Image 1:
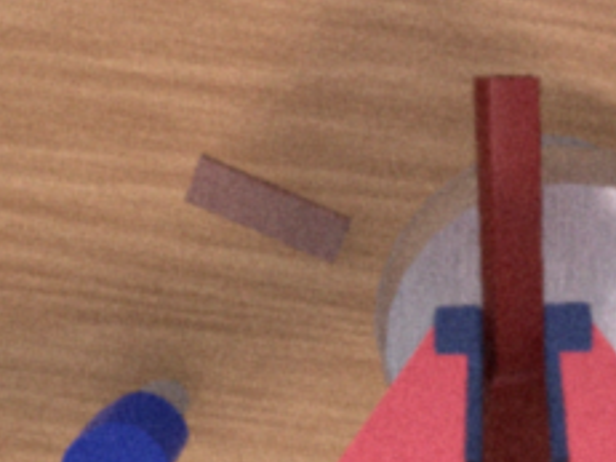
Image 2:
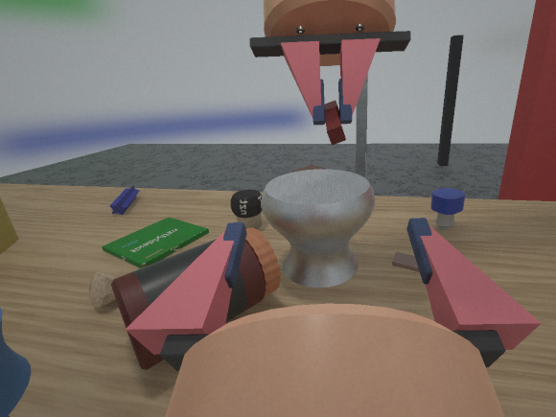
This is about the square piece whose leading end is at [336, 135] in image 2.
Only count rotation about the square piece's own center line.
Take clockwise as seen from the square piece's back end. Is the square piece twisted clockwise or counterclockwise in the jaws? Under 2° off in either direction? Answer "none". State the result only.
clockwise
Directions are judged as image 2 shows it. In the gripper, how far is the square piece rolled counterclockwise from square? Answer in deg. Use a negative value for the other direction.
+19
